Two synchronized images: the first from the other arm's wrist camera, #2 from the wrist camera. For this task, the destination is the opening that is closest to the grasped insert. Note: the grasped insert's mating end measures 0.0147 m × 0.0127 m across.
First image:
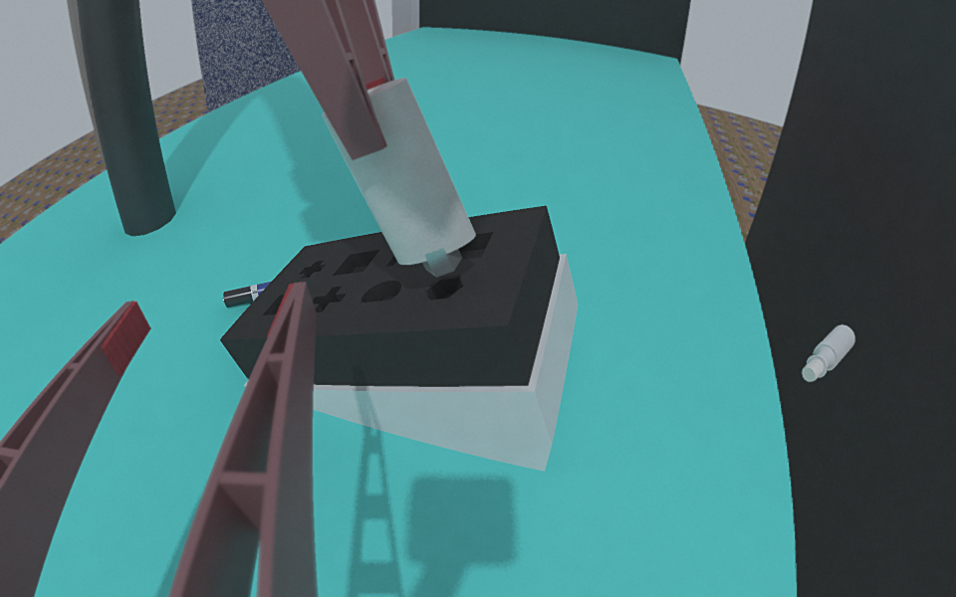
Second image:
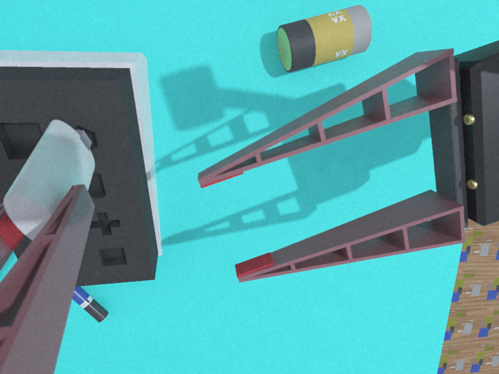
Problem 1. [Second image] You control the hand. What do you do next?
Swing the grasped insert's back end 7° left, pivoting on its tip. Twist it 20° clockwise, as seen from its back end. Shift the grasped insert 1.3 mm left and 4.7 mm down in the image. Then guide it straight in.
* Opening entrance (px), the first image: (443, 287)
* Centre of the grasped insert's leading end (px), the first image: (444, 264)
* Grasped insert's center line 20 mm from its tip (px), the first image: (423, 222)
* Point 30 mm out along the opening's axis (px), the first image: (416, 221)
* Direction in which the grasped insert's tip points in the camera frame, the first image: [0.33, 0.72, 0.61]
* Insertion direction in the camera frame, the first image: [0.29, 0.80, 0.53]
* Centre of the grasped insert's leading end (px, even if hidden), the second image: (76, 140)
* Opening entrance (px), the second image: (82, 140)
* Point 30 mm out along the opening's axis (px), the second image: (64, 166)
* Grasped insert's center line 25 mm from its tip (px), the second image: (66, 163)
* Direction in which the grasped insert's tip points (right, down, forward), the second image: [-0.27, -0.53, 0.80]
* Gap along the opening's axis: 10.8 mm
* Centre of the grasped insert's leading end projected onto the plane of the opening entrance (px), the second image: (82, 132)
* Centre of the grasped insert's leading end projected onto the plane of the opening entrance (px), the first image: (453, 287)
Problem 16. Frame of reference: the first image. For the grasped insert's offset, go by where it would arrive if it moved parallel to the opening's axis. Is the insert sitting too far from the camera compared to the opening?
No
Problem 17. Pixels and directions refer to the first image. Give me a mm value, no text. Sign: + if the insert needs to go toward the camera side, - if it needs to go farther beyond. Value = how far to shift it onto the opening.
-3.4
